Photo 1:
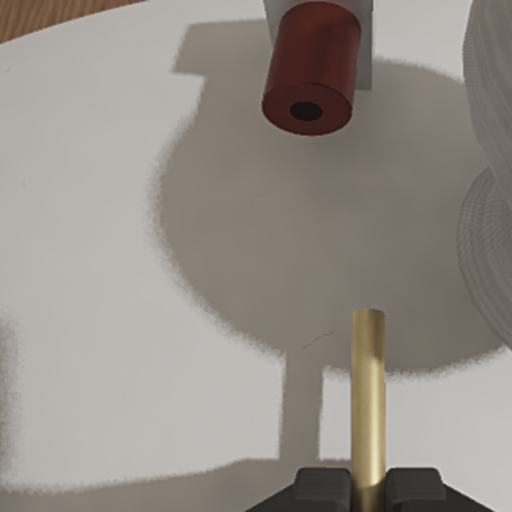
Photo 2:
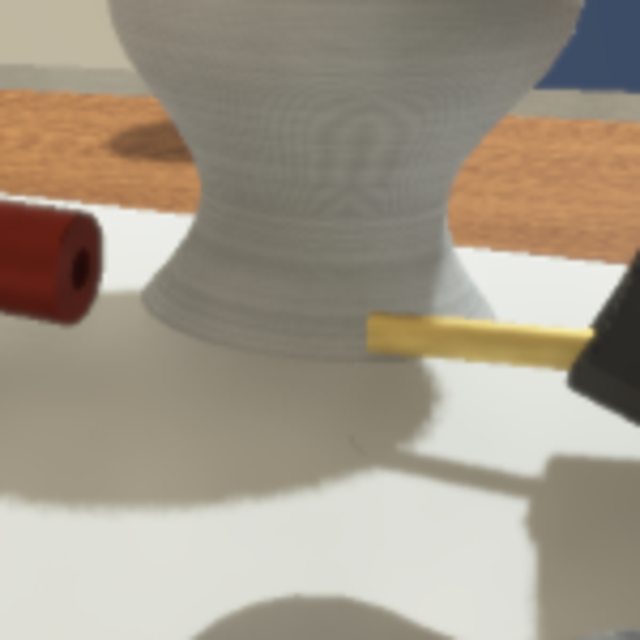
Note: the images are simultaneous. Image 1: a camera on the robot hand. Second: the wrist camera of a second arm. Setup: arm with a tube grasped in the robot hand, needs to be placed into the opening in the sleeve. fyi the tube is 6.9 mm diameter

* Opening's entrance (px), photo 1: x=306, y=111
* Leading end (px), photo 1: x=367, y=314
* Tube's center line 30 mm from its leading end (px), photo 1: x=368, y=461
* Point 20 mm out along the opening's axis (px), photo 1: x=295, y=184
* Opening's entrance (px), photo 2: x=80, y=269
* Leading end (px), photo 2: x=371, y=331
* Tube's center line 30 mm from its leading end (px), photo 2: x=567, y=349
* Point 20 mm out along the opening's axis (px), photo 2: x=190, y=288
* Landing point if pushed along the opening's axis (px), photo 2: x=120, y=287
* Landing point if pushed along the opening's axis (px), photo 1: x=381, y=135
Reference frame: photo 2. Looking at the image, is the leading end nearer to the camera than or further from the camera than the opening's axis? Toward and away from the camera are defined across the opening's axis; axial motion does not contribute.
Further
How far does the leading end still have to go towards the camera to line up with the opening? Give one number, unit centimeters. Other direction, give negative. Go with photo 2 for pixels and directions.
1.9
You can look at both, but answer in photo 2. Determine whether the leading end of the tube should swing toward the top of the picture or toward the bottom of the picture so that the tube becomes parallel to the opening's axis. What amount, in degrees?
Up, 4.8°
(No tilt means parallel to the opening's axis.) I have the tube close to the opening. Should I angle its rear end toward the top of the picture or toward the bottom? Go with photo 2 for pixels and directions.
Bottom
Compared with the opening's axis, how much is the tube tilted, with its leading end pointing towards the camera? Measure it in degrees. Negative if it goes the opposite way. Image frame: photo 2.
2.8
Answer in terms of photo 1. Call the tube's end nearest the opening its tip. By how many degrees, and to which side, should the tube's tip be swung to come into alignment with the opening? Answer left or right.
3.9 degrees, right
